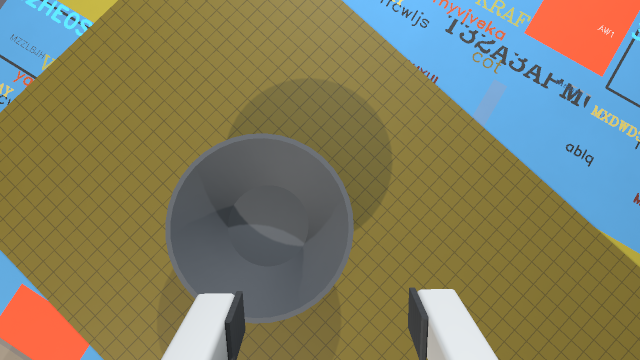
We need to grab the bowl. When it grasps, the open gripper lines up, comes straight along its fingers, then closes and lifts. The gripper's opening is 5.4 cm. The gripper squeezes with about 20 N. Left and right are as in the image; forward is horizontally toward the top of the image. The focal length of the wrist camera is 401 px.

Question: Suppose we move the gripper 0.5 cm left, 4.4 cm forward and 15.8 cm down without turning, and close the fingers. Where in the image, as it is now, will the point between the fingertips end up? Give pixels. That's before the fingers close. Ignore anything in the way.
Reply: (317, 199)

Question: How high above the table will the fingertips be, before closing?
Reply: 3.2 cm

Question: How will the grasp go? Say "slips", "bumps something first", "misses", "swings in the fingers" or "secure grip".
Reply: swings in the fingers
